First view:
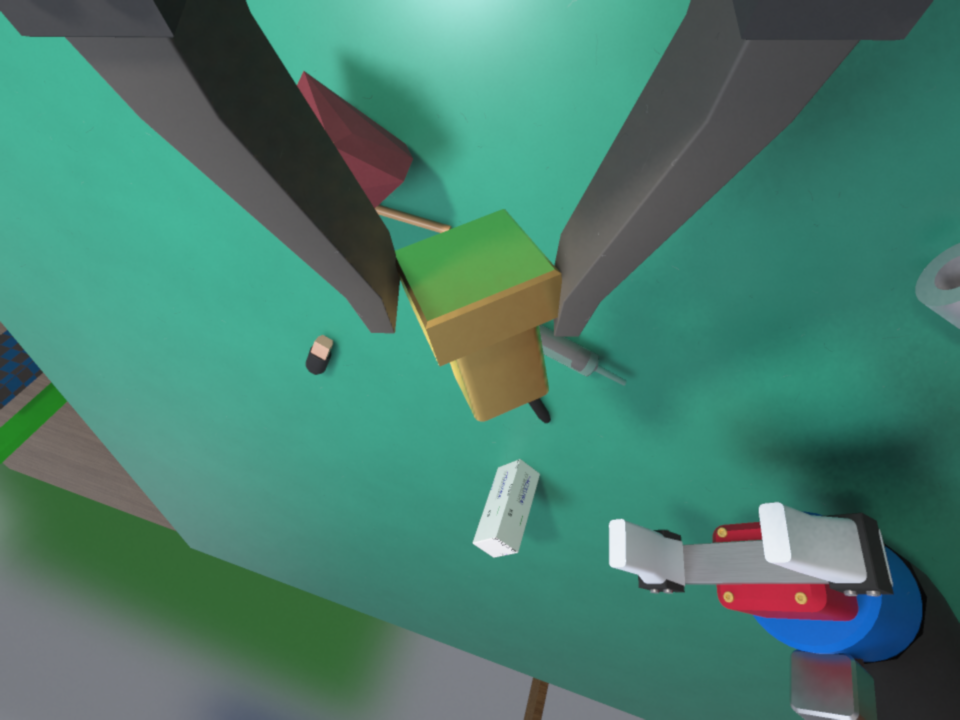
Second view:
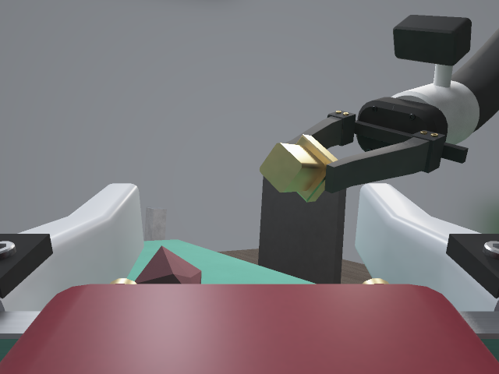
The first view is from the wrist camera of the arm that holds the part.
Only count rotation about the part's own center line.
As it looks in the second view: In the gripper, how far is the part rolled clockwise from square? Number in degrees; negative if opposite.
23
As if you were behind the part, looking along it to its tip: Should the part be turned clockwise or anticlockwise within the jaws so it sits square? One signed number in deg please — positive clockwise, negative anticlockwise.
23
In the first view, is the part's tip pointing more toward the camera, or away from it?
away
